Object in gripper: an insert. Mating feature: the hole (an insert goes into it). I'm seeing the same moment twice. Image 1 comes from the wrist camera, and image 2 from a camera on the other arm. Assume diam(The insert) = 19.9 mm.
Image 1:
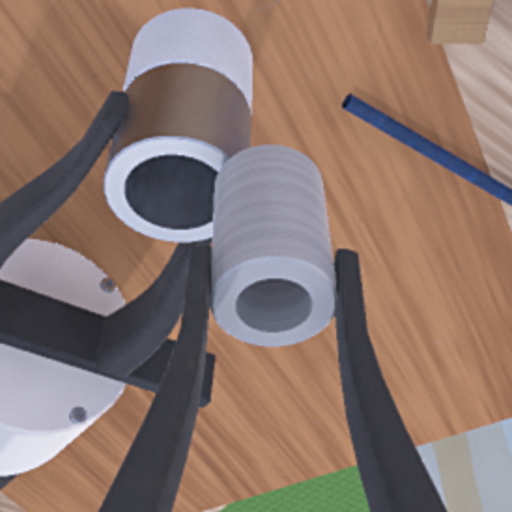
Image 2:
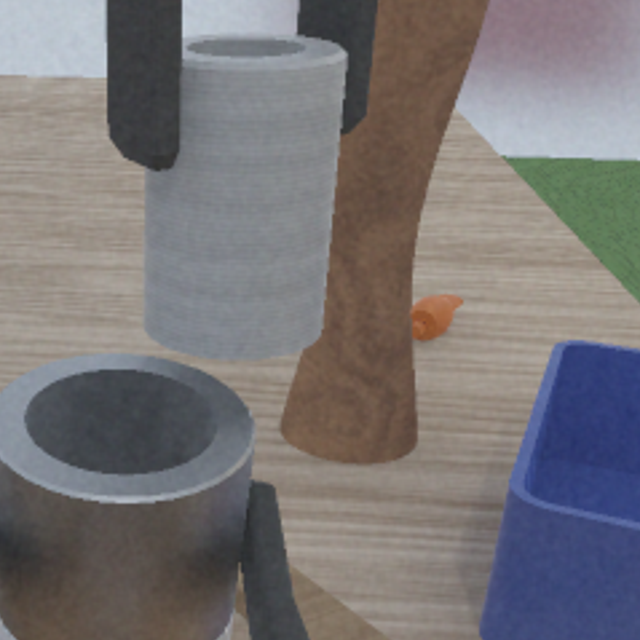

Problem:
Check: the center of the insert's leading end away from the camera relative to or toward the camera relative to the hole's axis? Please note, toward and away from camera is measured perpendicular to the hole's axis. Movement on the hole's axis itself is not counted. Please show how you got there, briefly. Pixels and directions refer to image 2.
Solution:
Image 2: leading end at (231, 324), hole at (121, 418)
Image 1: leading end at (268, 189), hole at (176, 194)
Let g be the gap along the axis, d the offset away from image 2's camera, and s the offset to the right in image 2
s ≈ 11.1 mm
In image 2 it looks 11.0 mm out along the axis: 0.84 g + 0.54 d - 0.03 s = 11.0
In image 1 it looks -2.8 mm out along the axis: 0.7 g - 0.63 d + 0.33 s = -2.8
Solving: g = 4.0 mm, d = 14.7 mm
Answer: away

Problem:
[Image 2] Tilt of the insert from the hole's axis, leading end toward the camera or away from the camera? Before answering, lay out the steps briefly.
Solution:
If it were straight, the insert would be seen about 62° from end-on
It's seen about 68° from end-on
Its rear end leans 68 - 62 = 6° away from the camera, so its leading end points toward the camera
Answer: toward

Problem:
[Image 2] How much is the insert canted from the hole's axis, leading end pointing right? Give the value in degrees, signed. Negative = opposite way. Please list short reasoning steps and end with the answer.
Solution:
Leading end at (231, 324)
20 mm back along its center line: (240, 144)
If it were straight, that would be at (249, 150)
The difference has a component of 8.5 px left
At about 9.78 px/mm, that's 8.5 / 9.78 = 0.9 mm
Its rear end leans asin(0.9 / 20) = 3° that way, so its leading end points right
Answer: 3
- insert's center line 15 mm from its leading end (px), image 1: (271, 243)
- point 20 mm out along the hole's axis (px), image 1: (166, 273)
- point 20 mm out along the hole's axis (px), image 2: (128, 240)
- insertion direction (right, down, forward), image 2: [-0.01, 0.82, 0.57]
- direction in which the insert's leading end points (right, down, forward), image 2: [0.02, 0.88, 0.48]
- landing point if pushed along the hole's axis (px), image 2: (228, 355)
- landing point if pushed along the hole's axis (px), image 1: (268, 175)
